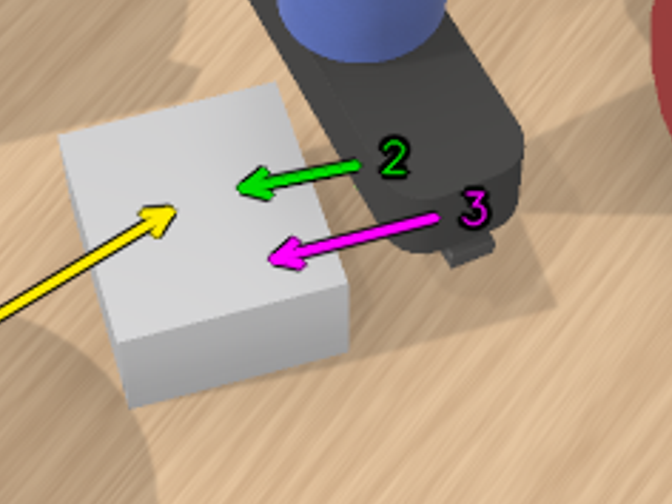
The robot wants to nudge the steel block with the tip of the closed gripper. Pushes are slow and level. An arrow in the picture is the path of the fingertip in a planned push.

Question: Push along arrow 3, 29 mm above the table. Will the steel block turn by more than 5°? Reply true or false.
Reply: true
